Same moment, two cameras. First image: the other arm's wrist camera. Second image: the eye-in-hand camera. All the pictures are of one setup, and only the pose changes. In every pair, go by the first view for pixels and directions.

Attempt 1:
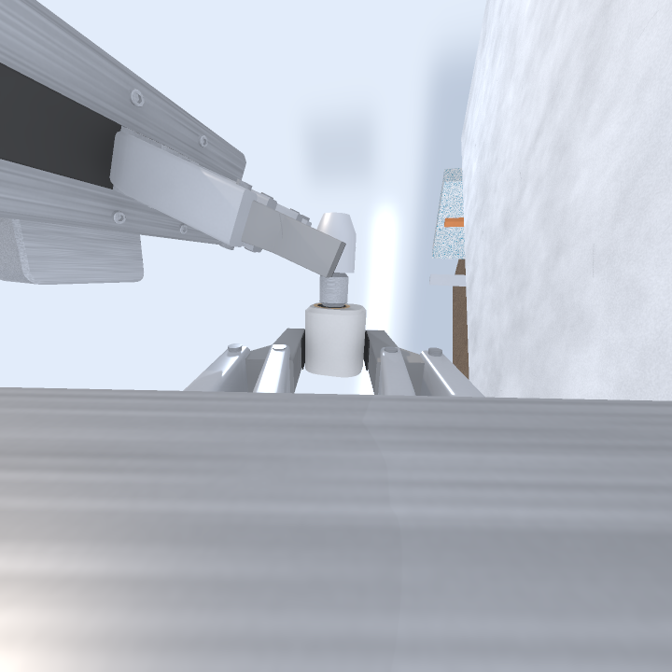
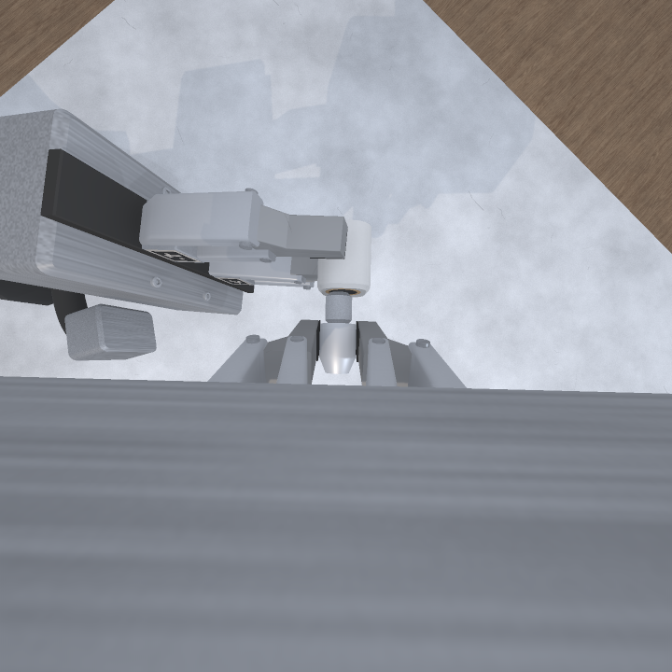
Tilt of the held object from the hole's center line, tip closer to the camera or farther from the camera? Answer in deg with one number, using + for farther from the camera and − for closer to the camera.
0
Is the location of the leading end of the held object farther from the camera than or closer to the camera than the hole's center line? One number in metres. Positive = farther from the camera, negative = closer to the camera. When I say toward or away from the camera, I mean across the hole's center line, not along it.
-0.0020
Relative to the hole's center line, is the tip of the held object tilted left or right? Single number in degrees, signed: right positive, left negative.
0
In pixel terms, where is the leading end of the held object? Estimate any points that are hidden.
(333, 305)

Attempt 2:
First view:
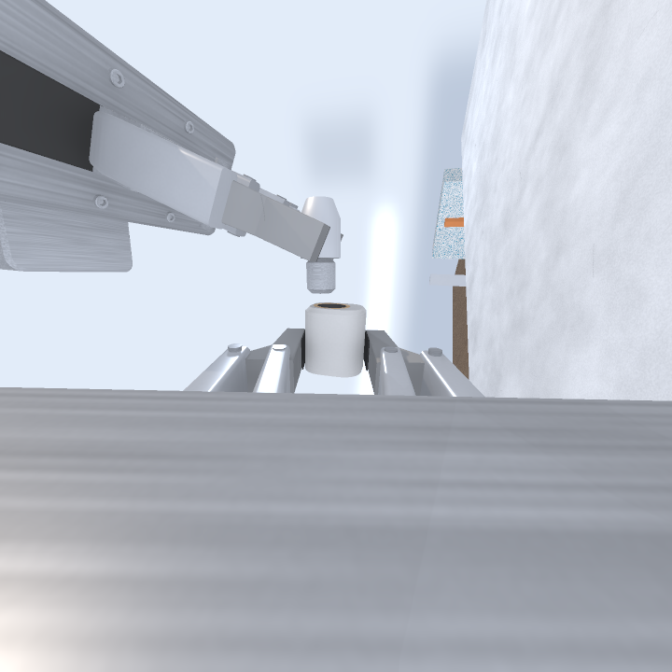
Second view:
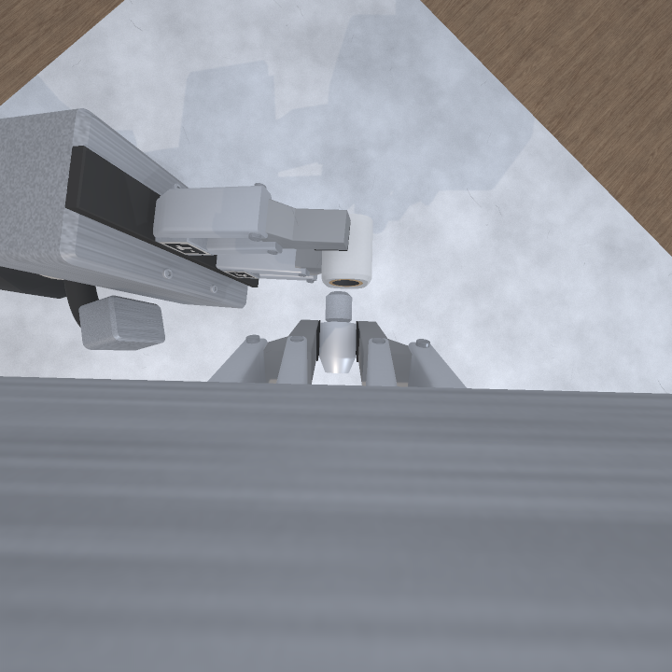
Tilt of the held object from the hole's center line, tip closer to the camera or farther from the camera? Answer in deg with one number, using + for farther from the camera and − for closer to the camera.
0
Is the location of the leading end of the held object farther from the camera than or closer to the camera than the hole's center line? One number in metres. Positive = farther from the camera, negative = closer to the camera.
-0.0020
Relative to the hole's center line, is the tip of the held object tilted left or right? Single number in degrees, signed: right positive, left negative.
2
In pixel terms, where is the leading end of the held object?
(321, 292)

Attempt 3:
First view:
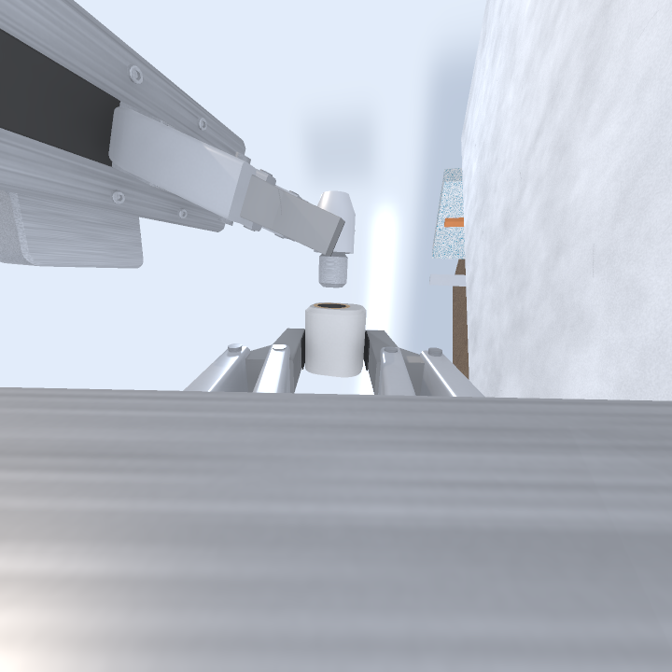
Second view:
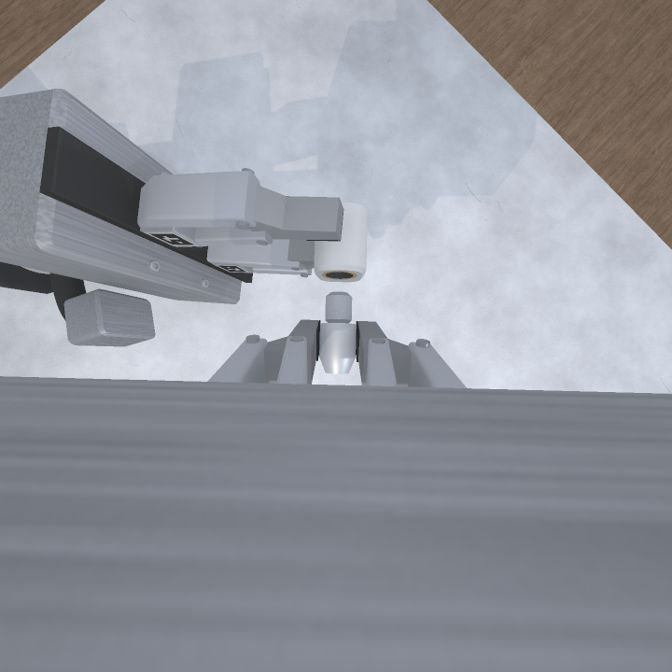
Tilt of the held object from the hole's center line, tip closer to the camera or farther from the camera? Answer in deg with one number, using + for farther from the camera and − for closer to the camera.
0
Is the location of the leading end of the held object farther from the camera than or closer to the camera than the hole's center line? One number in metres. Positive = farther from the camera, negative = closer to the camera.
0.0000
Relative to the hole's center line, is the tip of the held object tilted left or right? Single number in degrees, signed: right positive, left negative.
0
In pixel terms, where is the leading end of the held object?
(332, 286)

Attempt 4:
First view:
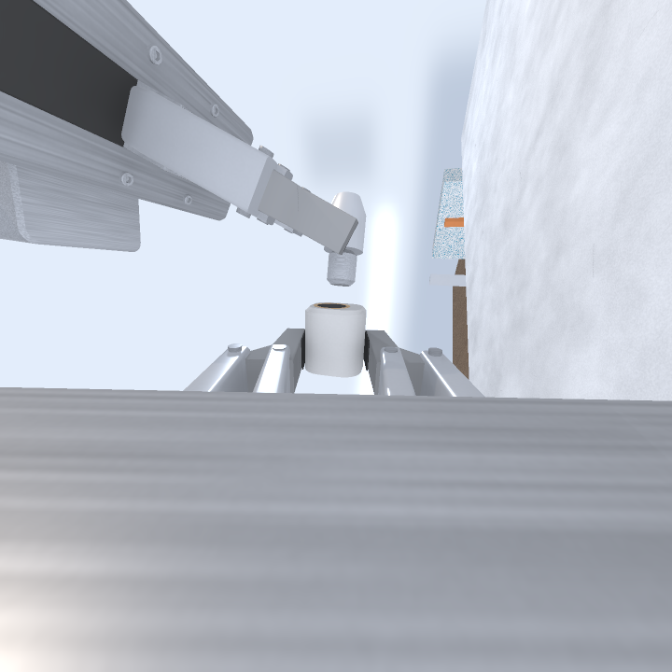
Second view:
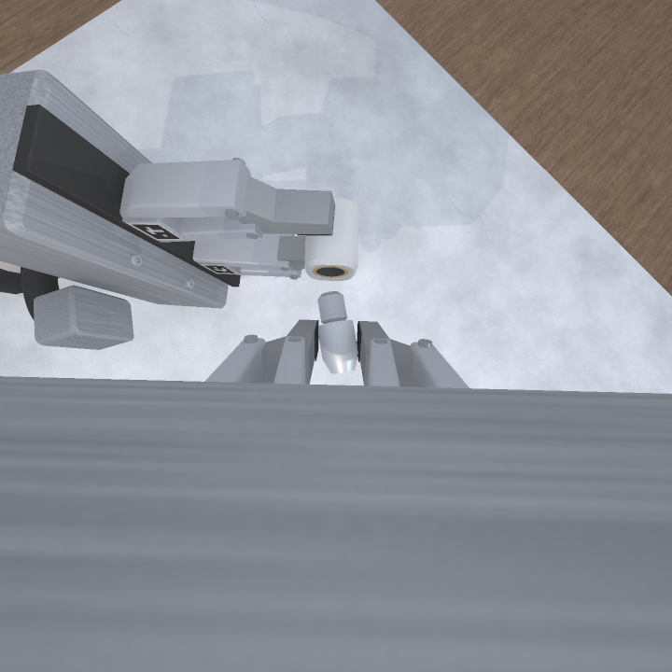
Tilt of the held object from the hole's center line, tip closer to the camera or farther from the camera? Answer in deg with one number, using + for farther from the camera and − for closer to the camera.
-11
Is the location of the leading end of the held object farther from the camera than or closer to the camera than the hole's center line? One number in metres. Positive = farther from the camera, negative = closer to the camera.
-0.0007
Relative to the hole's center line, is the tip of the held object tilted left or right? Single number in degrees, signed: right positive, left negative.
-3
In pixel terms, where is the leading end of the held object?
(340, 285)
